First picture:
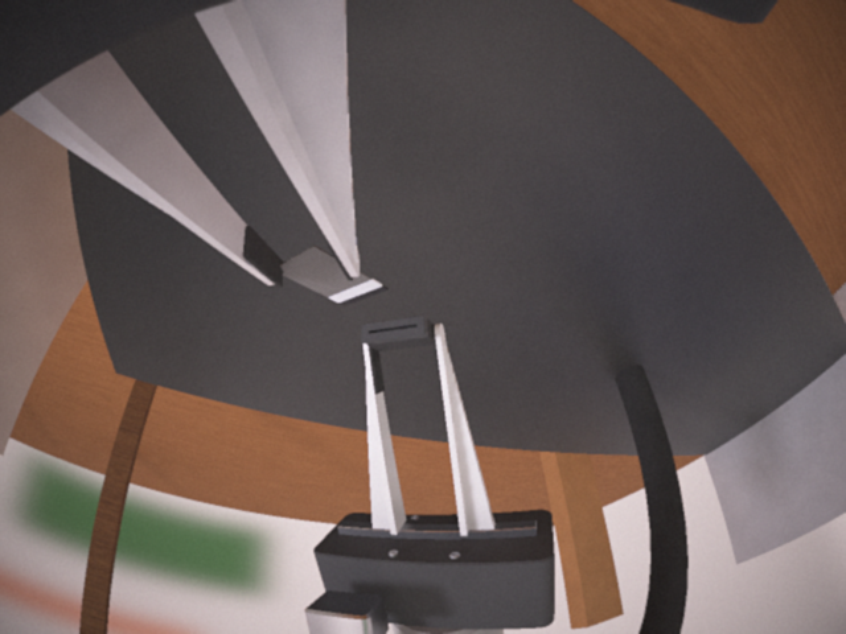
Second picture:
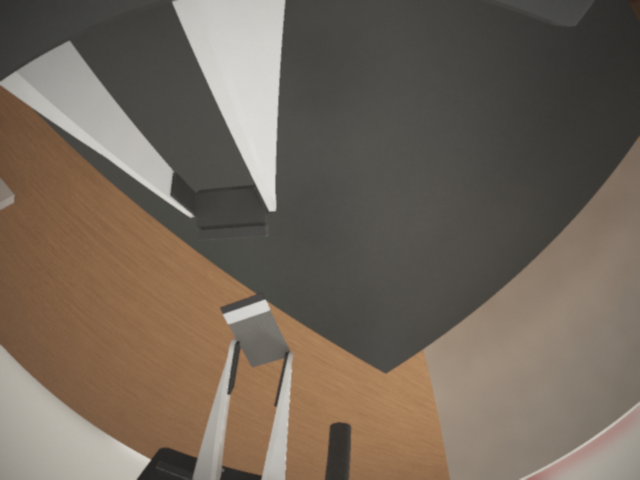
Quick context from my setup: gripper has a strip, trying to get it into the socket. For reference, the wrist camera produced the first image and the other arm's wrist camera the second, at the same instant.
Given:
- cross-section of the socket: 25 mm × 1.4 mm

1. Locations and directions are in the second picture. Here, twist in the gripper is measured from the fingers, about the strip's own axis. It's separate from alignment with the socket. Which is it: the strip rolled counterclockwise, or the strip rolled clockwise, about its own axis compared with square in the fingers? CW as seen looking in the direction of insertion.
clockwise
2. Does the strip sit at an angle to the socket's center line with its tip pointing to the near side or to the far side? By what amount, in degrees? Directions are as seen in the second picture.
near side, 1 degree
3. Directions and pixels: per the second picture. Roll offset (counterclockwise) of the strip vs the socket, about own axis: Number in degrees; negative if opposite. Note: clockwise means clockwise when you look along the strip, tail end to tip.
1
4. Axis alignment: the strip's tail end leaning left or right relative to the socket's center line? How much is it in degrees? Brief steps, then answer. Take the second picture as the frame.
Tip at (240, 300)
30 mm back along its center line: (264, 348)
If it were straight, that would be at (247, 353)
The difference has a component of 17.9 px right
At about 1.86 px/mm, that's 17.9 / 1.86 = 9.6 mm
Its tail end leans asin(9.6 / 30) = 19° that way, so its tip points left
So: right, 19 degrees
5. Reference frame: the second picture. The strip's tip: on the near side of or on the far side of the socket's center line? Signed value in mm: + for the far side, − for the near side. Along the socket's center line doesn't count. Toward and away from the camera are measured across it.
5.0
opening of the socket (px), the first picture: (391, 328)
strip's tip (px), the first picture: (365, 297)
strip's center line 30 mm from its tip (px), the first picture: (311, 268)
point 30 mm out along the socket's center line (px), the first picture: (366, 310)
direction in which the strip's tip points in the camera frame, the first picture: [0.57, 0.32, 0.76]
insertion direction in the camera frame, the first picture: [0.29, 0.28, 0.91]
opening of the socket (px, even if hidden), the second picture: (233, 238)
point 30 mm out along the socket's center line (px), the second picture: (239, 299)
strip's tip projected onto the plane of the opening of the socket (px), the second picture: (234, 237)
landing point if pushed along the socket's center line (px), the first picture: (393, 318)
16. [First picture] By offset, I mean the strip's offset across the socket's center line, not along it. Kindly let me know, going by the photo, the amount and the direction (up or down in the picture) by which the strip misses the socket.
Up, 5.0 mm
